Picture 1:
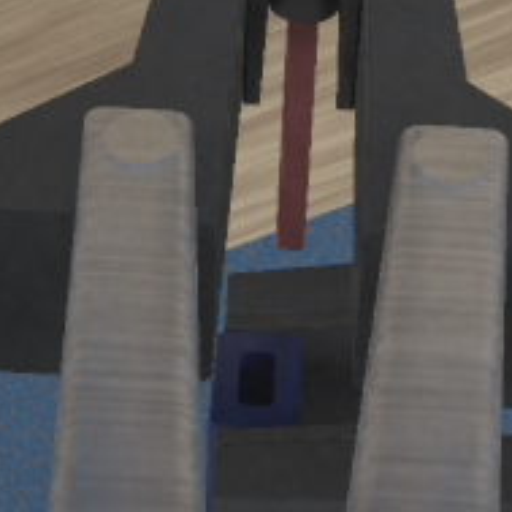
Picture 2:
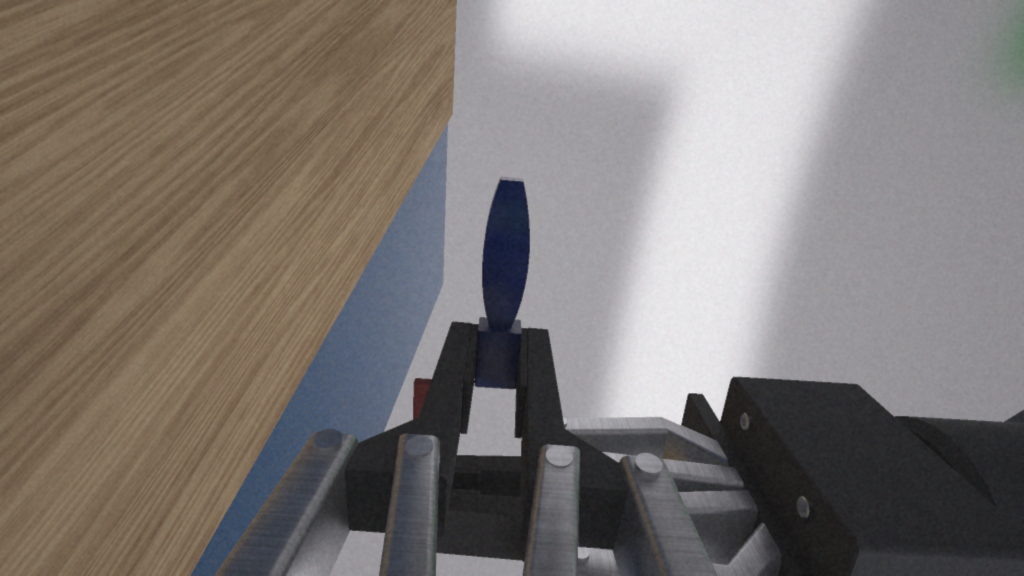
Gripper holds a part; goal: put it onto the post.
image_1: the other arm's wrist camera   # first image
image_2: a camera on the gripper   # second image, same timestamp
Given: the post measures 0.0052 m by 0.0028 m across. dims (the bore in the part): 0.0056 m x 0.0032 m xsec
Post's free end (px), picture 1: (290, 229)
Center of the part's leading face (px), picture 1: (256, 377)
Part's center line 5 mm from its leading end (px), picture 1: (254, 416)
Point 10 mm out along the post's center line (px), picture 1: (286, 301)
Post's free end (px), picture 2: (424, 381)
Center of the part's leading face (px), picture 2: (495, 380)
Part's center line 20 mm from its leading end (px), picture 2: (501, 306)
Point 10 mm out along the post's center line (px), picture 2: (425, 344)
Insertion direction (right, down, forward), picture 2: [-0.08, 0.93, 0.36]
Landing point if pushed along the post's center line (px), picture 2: (495, 381)
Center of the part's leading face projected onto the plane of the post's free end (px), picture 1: (256, 376)
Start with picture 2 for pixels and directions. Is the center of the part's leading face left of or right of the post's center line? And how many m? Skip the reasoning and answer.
0.0172 m right
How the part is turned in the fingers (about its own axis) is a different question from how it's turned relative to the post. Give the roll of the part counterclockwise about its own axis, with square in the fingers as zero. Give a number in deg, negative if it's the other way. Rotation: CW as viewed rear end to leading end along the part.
2
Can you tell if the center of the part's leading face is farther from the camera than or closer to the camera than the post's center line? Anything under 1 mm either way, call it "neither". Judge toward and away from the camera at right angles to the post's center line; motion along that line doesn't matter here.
Farther
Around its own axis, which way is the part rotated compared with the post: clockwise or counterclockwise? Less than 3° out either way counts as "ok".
ok
